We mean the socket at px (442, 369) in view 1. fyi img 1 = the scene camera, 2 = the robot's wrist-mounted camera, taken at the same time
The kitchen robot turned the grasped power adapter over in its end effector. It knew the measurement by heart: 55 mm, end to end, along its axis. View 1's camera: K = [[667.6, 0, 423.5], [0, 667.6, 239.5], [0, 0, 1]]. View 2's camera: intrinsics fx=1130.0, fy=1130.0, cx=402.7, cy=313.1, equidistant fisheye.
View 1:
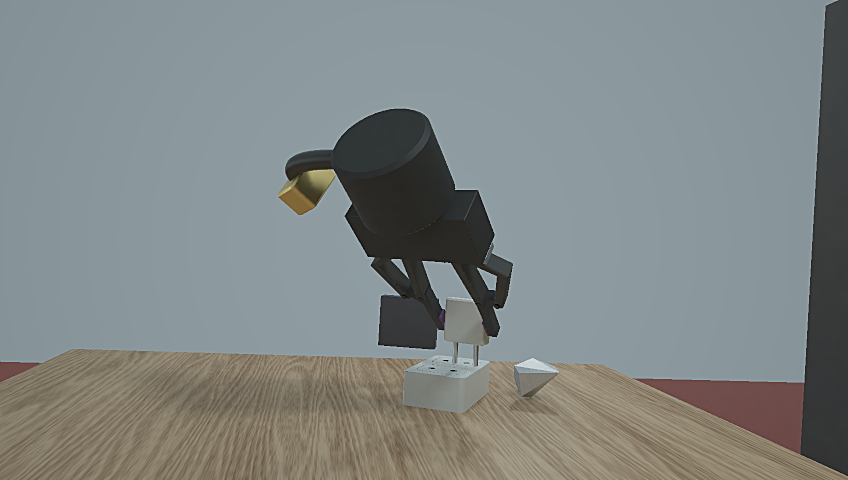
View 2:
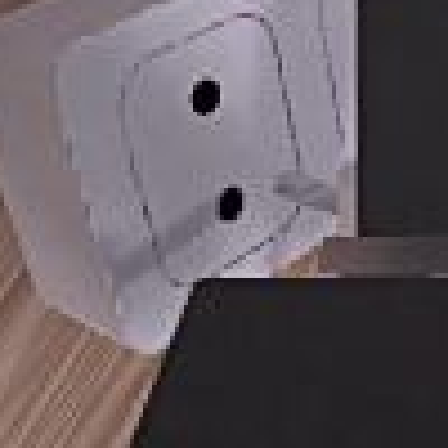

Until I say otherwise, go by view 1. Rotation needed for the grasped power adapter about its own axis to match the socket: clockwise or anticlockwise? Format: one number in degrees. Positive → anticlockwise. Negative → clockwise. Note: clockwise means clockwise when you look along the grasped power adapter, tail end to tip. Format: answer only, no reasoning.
10

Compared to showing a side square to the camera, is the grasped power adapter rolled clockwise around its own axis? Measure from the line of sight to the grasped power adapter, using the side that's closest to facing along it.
yes

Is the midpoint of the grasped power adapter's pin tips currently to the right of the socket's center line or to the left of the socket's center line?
right

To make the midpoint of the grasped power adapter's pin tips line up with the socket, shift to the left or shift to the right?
left
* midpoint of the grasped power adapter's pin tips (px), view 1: (464, 364)
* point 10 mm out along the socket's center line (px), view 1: (443, 357)
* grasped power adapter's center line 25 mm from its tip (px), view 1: (466, 334)
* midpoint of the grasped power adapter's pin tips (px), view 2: (285, 238)
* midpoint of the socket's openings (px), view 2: (218, 151)
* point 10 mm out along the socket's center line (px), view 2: (260, 164)
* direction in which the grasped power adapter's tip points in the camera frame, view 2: [-0.75, -0.28, 0.60]
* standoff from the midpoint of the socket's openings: 0.005 m
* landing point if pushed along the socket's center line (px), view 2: (264, 230)
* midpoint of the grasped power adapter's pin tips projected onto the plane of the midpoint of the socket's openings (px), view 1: (464, 370)
